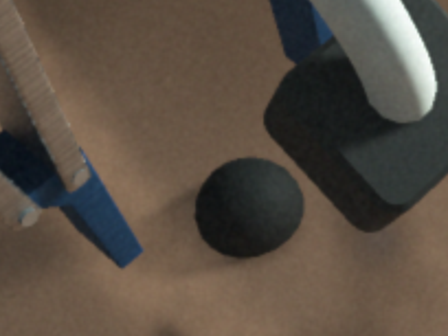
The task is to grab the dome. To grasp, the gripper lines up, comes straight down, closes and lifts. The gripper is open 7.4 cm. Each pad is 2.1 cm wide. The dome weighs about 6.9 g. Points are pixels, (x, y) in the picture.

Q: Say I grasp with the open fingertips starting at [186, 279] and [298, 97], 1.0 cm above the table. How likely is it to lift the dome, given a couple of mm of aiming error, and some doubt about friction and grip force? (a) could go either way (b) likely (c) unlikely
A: a
